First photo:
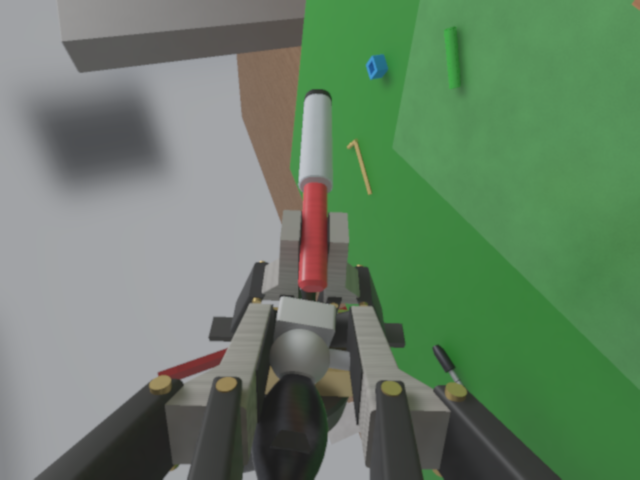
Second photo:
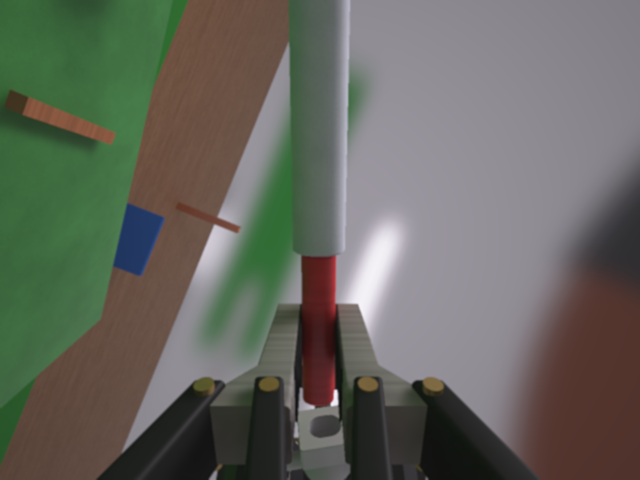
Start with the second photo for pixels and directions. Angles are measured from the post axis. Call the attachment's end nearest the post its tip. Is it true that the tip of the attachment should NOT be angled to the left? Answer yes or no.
yes
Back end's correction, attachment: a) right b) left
b
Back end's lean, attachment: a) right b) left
a
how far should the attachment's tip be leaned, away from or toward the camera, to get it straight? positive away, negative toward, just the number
+9°
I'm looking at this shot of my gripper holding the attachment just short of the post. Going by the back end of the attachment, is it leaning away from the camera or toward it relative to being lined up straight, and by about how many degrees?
Away from the camera, 9°
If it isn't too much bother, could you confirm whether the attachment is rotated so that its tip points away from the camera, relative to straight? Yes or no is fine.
No
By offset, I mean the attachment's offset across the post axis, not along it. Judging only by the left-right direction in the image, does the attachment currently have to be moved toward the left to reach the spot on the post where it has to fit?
Yes
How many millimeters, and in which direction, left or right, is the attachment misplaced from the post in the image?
2.5 mm, right
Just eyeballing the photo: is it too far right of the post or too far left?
It's too far right.
